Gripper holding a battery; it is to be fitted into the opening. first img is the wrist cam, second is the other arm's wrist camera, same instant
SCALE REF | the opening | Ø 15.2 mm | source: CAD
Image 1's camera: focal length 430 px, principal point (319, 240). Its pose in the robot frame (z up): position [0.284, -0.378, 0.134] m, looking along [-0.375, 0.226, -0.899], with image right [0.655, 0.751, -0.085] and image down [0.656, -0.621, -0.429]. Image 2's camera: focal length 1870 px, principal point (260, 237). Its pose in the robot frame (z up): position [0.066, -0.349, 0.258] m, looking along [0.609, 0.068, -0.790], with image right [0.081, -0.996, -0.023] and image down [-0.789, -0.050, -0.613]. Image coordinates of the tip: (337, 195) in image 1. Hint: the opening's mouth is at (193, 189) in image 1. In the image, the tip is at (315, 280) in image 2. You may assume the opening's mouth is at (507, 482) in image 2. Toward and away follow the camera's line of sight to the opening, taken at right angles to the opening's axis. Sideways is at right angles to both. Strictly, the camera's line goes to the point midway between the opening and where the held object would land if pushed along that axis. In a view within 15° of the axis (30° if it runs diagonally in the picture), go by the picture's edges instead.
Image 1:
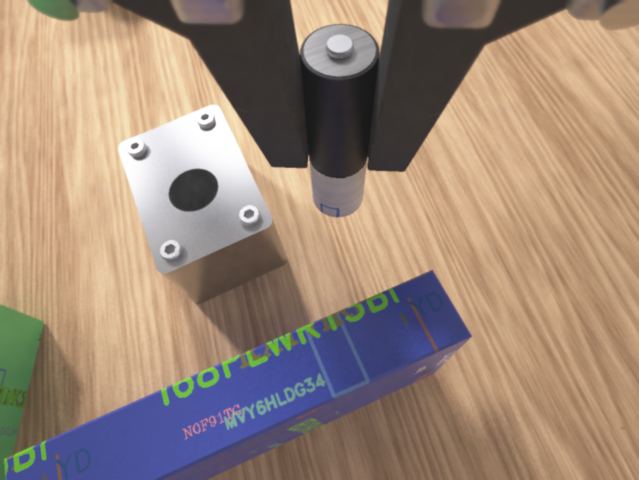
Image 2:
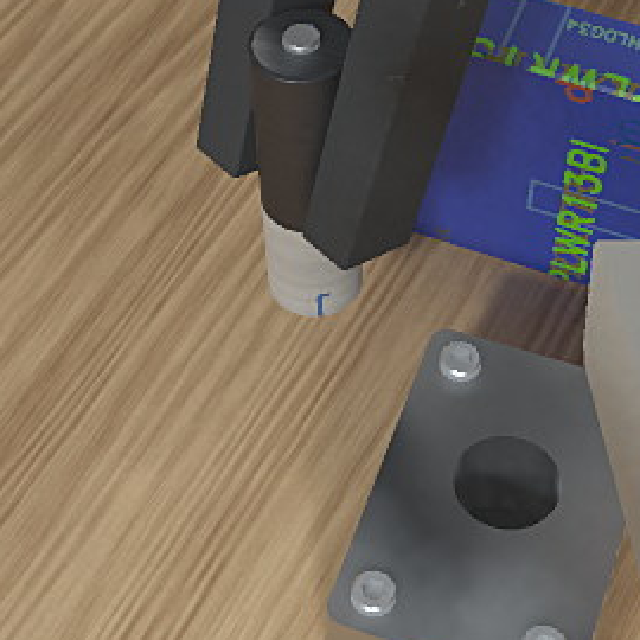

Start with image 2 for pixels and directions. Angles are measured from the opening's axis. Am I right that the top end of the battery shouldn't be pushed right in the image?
No
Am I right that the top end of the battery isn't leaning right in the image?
Yes
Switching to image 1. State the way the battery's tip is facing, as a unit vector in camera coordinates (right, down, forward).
[0.03, 0.43, 0.90]
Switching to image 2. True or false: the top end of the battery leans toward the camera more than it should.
False
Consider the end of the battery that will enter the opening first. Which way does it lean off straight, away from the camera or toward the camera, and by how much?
Toward the camera, 2°
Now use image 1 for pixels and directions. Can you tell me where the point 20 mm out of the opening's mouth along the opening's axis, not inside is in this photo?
(166, 148)
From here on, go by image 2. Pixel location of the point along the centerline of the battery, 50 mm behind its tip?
(301, 42)
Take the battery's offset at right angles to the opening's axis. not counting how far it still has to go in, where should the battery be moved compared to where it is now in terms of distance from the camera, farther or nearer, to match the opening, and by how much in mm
nearer, 31.6 mm
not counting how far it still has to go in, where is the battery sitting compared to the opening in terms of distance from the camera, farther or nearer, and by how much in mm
farther, 31.6 mm
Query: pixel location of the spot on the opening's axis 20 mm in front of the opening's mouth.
(519, 404)
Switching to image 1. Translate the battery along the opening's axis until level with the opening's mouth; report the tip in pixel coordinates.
(337, 198)
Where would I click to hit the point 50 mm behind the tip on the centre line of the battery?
(339, 49)
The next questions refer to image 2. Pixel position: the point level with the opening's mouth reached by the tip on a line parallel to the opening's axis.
(315, 286)
